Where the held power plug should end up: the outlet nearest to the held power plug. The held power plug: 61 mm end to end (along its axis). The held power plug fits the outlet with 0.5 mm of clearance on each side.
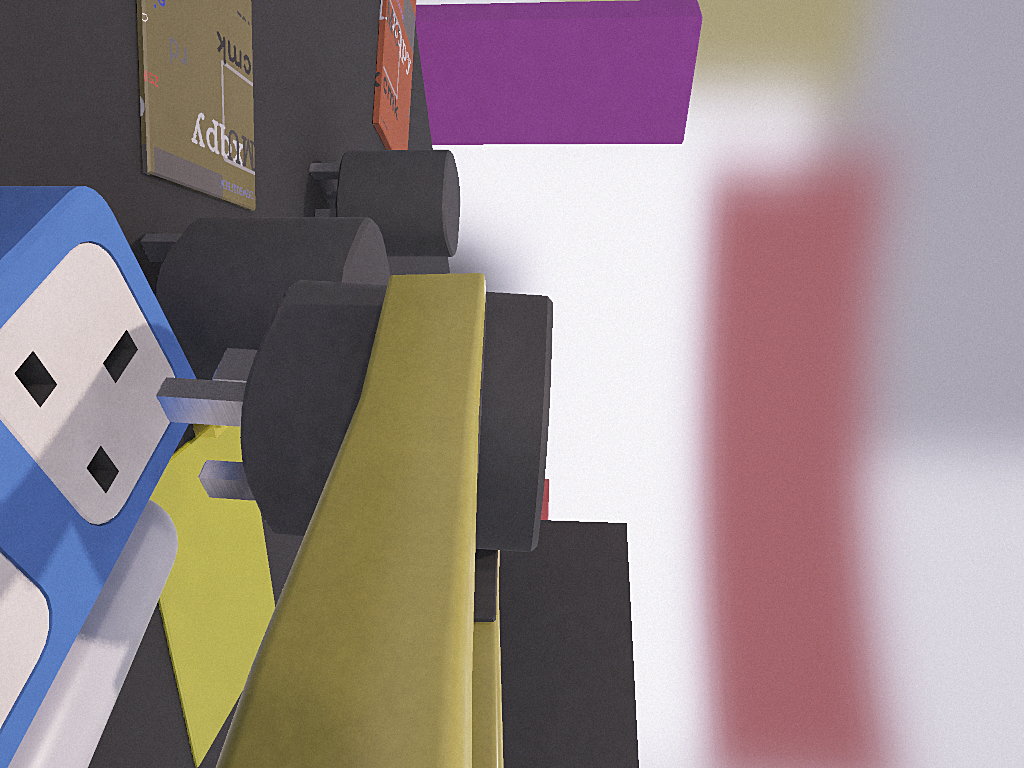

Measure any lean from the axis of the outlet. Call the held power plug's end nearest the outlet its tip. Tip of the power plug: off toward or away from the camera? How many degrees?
Toward, 3.3°

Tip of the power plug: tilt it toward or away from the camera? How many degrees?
Away, 3.3°

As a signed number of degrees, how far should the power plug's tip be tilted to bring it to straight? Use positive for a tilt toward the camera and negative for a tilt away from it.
-3.3°

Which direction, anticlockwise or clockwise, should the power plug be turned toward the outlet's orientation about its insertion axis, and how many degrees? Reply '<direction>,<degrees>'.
clockwise,2.2

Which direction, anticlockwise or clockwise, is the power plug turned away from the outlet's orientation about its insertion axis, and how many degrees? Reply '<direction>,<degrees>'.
anticlockwise,2.2

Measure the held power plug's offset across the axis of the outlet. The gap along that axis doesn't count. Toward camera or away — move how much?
7.9 mm toward the camera.

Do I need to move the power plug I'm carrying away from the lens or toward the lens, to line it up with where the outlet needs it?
I need to move it toward the lens.

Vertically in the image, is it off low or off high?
Low

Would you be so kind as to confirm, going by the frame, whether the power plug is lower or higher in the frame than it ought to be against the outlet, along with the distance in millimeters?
Lower, 2.1 mm

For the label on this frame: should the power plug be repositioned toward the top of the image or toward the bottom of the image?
Top

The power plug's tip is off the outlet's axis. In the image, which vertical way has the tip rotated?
Up

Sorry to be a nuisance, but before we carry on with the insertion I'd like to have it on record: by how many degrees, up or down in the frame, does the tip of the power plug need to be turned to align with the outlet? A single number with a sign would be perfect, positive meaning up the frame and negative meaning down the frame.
-2.5°
